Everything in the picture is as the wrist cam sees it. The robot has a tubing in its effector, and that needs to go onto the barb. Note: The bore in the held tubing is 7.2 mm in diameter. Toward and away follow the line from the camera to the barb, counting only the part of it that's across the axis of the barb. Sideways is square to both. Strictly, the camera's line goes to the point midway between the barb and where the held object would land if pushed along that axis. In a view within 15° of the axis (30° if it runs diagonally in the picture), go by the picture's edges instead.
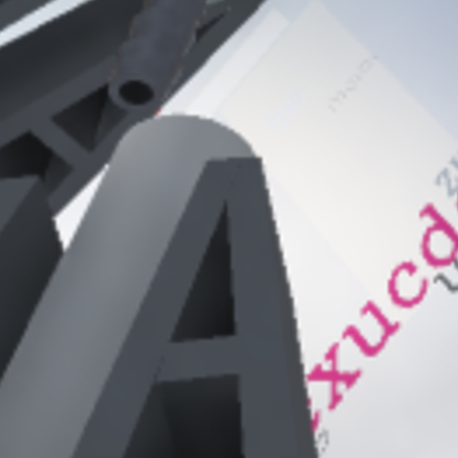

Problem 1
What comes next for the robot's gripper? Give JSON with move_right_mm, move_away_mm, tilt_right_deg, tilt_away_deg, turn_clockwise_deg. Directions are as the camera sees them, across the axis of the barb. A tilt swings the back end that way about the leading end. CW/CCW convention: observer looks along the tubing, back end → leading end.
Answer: {"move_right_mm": -7.0, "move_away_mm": 4.5, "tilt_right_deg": 2, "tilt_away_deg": -1, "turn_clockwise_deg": 0}
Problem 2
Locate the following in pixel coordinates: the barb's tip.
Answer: x=136, y=92
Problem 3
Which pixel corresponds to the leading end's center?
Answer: x=189, y=162
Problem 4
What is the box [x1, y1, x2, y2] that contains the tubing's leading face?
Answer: [117, 111, 259, 209]
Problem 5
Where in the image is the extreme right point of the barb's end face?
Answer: x=162, y=100
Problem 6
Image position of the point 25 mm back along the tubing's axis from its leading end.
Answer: x=85, y=419
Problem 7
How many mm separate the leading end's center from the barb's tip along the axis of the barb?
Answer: 11 mm
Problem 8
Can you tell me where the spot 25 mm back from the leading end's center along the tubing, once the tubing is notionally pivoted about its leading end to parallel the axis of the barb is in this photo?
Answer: x=100, y=417
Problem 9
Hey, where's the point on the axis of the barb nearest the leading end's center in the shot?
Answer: x=99, y=175
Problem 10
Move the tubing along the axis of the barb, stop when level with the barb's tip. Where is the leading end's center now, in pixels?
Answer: x=218, y=81
